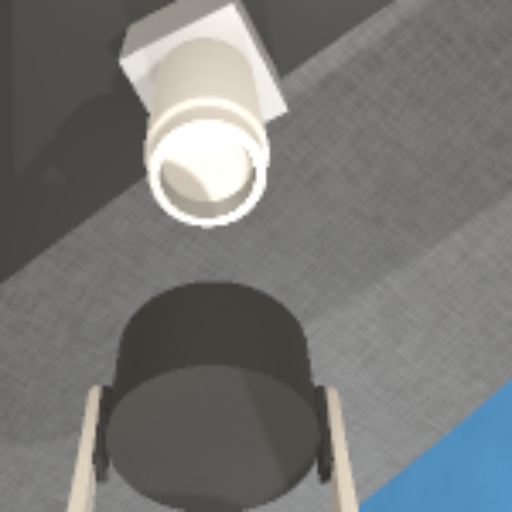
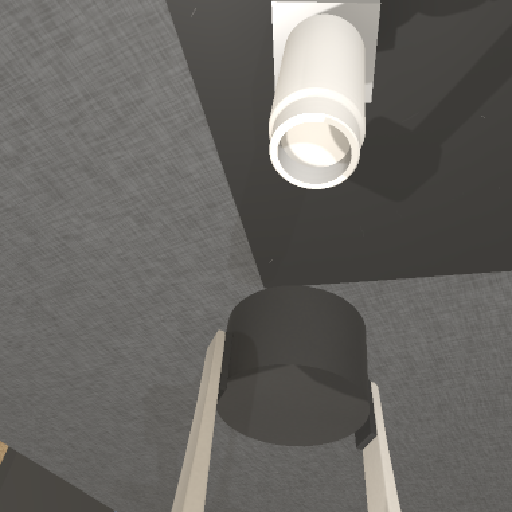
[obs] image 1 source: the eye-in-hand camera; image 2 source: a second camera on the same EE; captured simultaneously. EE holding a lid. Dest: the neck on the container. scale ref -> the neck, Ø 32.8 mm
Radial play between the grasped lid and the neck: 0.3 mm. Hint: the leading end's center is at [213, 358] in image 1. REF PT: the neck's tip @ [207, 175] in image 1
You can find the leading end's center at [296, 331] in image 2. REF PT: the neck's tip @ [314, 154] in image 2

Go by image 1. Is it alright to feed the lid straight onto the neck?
Yes. It's lined up and straight, so guide it straight on.
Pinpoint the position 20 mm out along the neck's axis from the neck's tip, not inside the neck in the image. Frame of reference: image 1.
[208, 209]
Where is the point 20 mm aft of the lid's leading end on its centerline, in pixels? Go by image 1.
[213, 433]
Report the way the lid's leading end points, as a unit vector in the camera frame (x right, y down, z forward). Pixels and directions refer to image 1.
[0.01, -0.56, 0.83]
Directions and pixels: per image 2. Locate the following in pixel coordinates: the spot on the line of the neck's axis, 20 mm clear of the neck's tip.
[310, 188]
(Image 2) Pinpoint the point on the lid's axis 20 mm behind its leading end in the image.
[292, 397]
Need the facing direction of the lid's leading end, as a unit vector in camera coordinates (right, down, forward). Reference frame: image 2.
[0.06, -0.72, 0.70]
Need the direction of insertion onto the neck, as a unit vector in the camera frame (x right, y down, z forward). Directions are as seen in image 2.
[0.09, -0.72, 0.68]
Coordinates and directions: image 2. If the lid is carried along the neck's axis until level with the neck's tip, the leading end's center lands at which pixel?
[314, 154]
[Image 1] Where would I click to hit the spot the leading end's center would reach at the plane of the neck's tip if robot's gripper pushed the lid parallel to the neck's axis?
[207, 176]
